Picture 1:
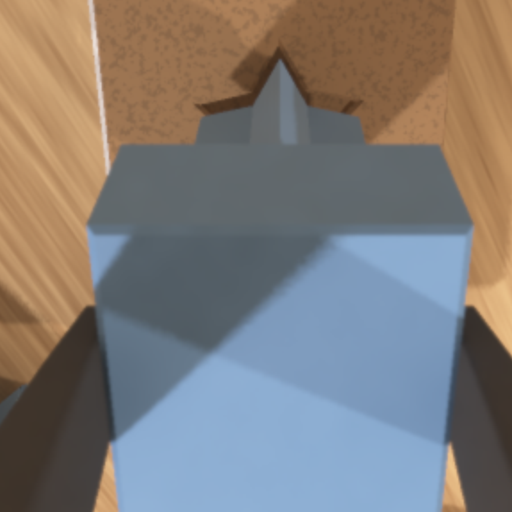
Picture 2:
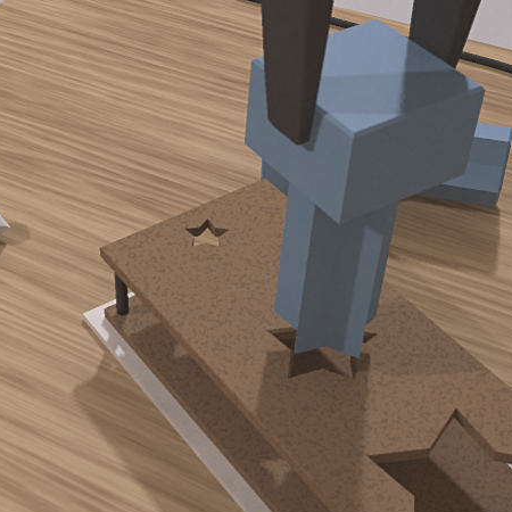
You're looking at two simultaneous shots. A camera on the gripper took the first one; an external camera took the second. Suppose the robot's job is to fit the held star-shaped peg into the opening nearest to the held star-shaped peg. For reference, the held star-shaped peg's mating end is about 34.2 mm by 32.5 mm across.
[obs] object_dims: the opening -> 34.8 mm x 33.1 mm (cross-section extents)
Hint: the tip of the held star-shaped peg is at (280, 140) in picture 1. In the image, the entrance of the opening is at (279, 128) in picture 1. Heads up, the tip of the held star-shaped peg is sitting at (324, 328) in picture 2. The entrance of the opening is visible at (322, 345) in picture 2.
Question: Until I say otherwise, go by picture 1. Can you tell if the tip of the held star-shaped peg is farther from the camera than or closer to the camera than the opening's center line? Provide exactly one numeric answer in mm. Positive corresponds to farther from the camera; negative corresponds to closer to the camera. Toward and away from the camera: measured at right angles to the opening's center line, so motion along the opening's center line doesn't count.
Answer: -0.1

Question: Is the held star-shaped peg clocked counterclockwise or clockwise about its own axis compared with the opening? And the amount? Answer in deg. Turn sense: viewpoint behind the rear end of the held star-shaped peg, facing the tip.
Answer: 0°

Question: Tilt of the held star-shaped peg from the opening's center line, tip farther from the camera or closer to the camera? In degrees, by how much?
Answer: 0°

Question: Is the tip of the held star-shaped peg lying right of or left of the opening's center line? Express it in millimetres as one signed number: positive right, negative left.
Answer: -0.1

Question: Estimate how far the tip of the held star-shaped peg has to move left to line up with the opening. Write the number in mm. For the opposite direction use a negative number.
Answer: -0.1
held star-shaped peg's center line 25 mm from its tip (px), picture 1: (280, 181)
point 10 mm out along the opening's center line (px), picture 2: (324, 324)
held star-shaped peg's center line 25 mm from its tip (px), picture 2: (333, 272)
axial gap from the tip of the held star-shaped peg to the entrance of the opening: 8.1 mm
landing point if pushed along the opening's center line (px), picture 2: (322, 345)
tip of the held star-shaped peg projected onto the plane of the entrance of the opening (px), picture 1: (278, 128)
